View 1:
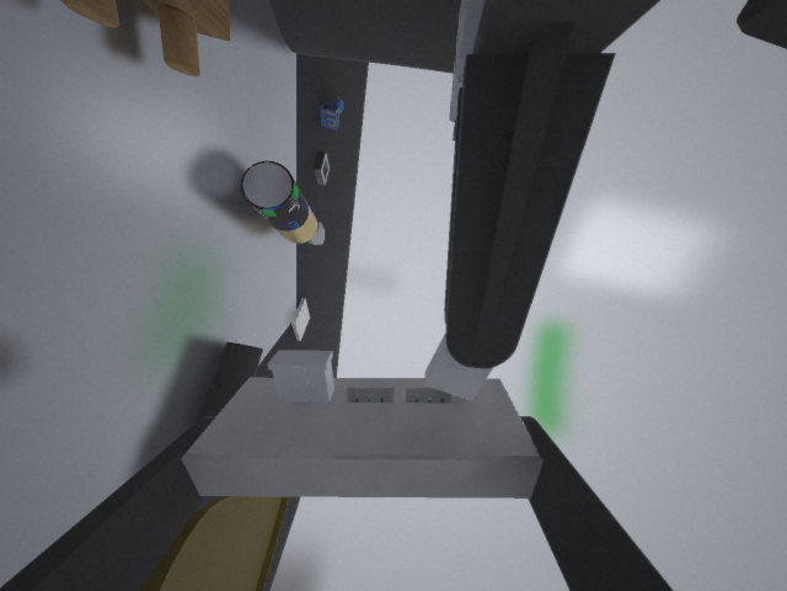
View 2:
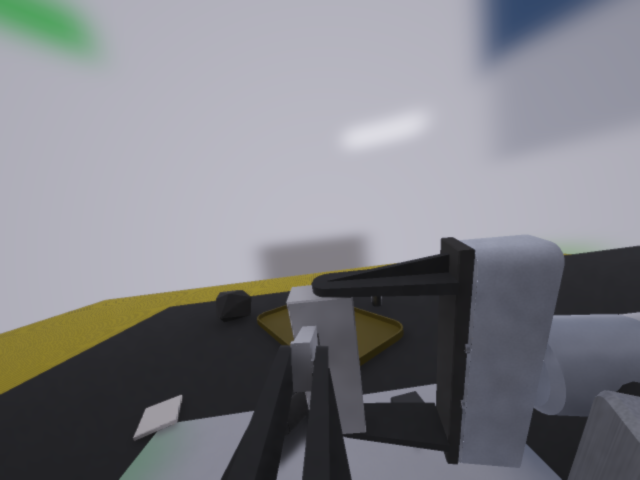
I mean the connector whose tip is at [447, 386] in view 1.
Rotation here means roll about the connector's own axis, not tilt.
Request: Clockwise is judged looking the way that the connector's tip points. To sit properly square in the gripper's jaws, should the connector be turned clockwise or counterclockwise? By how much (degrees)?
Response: 4.5 deg clockwise
